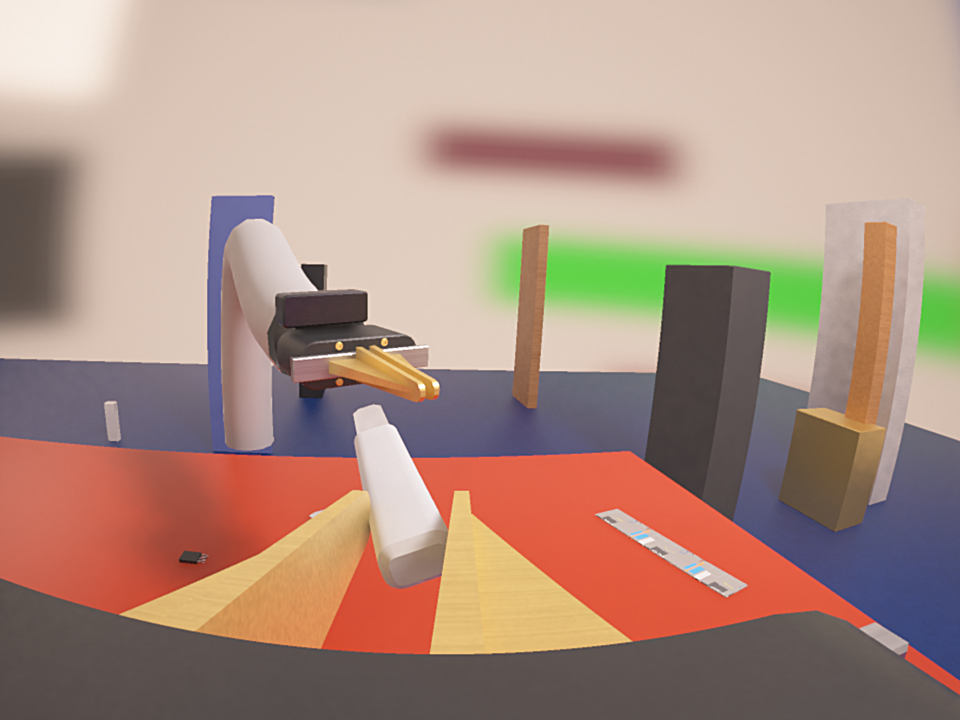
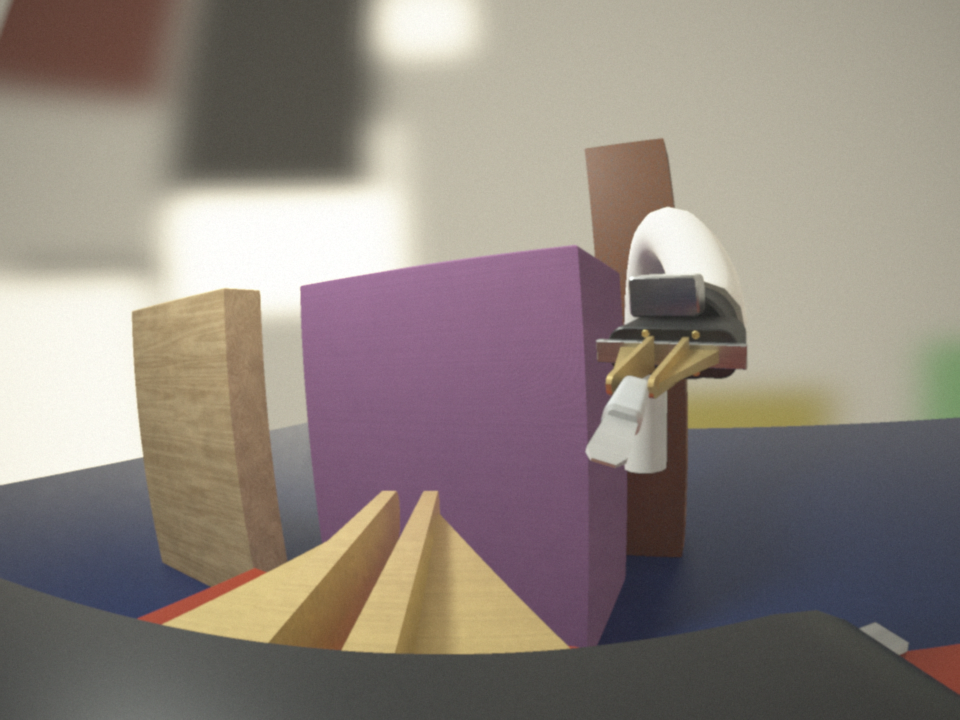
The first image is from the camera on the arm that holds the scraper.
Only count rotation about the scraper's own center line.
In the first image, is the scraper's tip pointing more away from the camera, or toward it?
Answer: Away
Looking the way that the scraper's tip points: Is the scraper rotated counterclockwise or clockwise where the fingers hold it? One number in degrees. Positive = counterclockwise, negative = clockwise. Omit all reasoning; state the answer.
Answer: 14
